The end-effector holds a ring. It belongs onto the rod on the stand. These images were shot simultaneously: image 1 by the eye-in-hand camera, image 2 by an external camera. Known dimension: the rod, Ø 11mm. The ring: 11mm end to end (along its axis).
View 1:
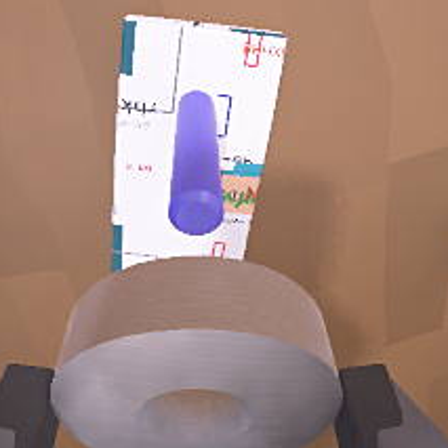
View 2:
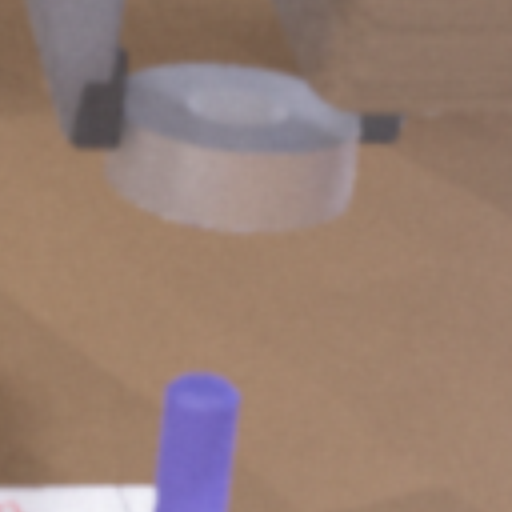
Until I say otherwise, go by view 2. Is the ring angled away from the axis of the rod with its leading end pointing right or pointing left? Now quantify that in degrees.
0°
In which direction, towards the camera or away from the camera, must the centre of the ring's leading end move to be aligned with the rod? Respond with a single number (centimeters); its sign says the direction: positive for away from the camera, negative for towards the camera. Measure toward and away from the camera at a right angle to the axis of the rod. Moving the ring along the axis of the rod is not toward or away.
0.0
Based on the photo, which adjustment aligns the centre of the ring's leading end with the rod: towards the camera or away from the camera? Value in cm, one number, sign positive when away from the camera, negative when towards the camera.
0.0
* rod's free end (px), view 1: [196, 218]
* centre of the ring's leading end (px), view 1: [196, 349]
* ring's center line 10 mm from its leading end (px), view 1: [196, 409]
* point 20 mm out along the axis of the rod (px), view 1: [196, 291]
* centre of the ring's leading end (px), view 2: [227, 183]
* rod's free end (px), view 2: [203, 384]
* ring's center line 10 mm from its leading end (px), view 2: [235, 117]
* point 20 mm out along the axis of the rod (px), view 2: [218, 260]
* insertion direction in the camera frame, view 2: [-0.12, 0.88, 0.45]
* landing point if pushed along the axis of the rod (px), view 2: [204, 385]
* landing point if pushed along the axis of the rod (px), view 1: [196, 216]
